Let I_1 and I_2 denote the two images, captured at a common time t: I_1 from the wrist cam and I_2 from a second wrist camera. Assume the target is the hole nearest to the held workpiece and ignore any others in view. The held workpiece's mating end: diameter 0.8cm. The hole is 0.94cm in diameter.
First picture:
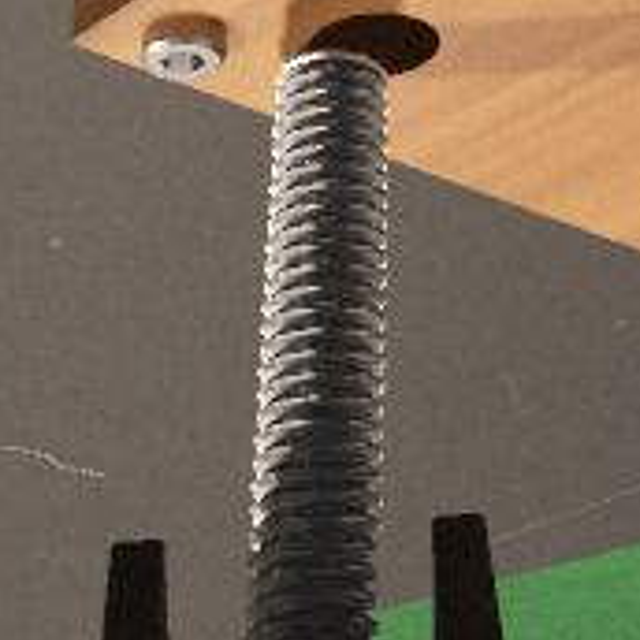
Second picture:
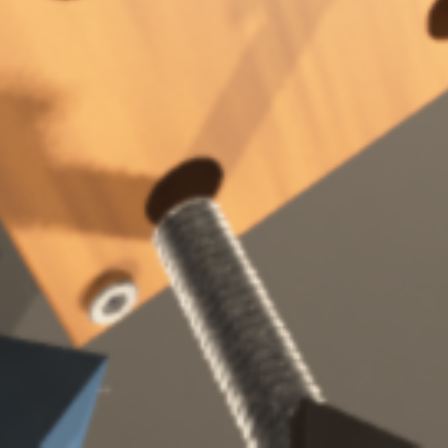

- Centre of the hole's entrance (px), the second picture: [184, 192]
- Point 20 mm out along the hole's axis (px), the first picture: [389, 349]
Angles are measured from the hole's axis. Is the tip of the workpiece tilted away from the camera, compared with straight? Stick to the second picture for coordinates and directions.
No
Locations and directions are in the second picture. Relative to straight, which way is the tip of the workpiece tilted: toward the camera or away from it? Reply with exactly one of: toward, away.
toward
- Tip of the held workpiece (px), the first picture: [333, 74]
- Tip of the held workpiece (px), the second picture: [185, 223]
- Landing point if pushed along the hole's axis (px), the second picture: [180, 214]
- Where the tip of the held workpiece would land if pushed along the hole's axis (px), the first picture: [332, 56]
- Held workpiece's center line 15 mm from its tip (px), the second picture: [243, 337]
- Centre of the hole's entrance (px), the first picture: [374, 46]
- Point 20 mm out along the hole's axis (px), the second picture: [271, 334]
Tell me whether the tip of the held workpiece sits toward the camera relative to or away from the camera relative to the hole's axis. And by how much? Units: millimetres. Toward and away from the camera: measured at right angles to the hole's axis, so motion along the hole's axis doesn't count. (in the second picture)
Away, 2.7 mm
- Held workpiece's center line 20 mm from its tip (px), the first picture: [321, 382]
